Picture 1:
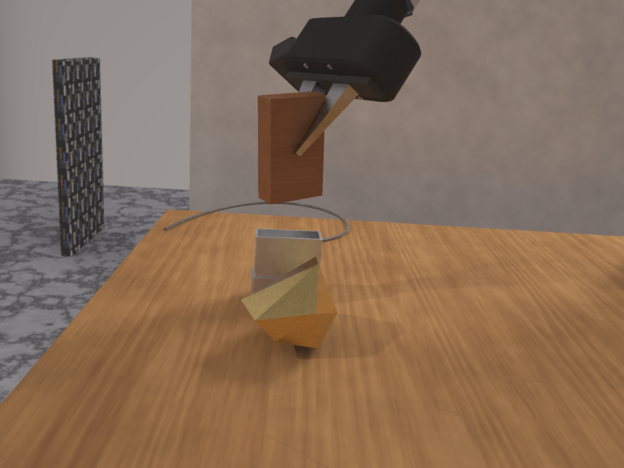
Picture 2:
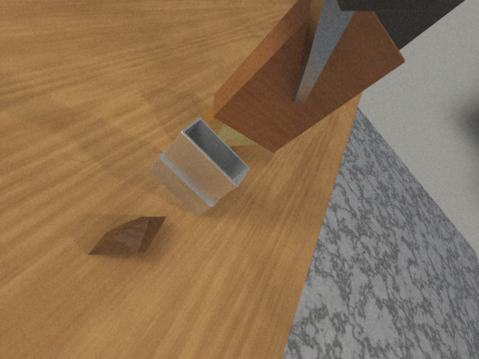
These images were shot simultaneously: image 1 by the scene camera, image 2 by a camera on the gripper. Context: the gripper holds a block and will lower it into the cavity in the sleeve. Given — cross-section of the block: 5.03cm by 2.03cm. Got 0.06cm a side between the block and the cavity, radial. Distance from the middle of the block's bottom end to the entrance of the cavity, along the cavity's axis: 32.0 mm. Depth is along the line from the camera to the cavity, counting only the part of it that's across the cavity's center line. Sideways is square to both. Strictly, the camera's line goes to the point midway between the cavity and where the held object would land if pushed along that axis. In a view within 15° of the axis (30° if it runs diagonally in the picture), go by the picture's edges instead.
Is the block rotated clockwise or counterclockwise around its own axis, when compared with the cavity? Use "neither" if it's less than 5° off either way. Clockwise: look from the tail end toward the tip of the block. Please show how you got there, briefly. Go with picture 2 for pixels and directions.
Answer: Across its tip, its midline runs from [213, 106] to [270, 142]
Matched to the cavity, that would run from [218, 96] to [269, 153]
So it's rolled about 30° counterclockwise
Answer: counterclockwise
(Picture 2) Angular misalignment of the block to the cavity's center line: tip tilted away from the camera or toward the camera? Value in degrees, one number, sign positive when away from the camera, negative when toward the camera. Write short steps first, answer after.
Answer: Tip at [244, 125]
50 mm back along its center line: [308, 69]
If it were straight, that would be at [304, 68]
The difference has a component of 2.4 px away from the camera
At about 0.62 px/mm, that's 2.4 / 0.62 = 3.9 mm
Its tail end leans asin(3.9 / 50) = 4° that way, so its tip points toward the camera
Answer: -4
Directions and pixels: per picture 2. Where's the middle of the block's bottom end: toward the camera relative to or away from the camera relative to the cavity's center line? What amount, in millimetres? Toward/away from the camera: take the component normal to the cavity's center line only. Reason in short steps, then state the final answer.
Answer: Picture 2: tip at [244, 125], cavity at [218, 151]
Picture 1: tip at [290, 197], cavity at [288, 233]
Let g be the gap along the axis, d the offset away from picture 2's camera, and s the offset downward in picture 2
s ≈ 0.0 mm
In picture 2 it looks 23.8 mm out along the axis: 0.74 g + 0.67 d = 23.8
In picture 1 it looks 30.7 mm out along the axis: 0.96 g - 0.28 d = 30.7
Solving: g = 32.0 mm, d = 0.2 mm
Answer: away, 0.2 mm
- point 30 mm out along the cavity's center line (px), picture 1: [290, 199]
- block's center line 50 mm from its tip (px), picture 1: [291, 137]
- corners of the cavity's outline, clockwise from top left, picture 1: [258, 229], [317, 231], [319, 238], [257, 236]
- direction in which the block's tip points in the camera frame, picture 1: [-0.02, 0.94, 0.35]
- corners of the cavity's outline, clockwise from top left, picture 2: [184, 131], [200, 119], [247, 167], [236, 183]
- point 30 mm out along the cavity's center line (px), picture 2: [242, 127]
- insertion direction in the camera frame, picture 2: [-0.58, 0.43, 0.69]
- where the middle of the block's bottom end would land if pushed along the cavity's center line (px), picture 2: [218, 150]
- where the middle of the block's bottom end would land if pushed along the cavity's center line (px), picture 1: [288, 233]
